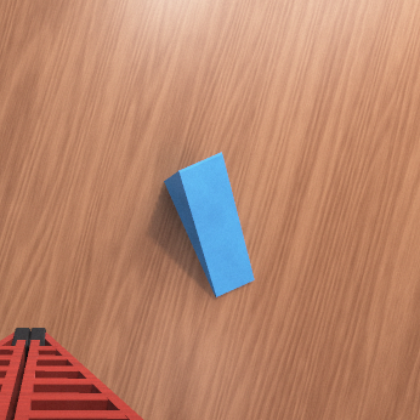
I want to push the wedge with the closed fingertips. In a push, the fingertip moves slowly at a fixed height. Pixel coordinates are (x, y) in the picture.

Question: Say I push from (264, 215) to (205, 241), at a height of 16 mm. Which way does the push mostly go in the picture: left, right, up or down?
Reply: left

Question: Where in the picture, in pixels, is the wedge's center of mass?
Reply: (207, 211)

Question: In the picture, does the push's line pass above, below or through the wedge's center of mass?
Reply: Below it

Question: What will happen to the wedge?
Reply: It slides, and turns clockwise by about 40° (seen from above).
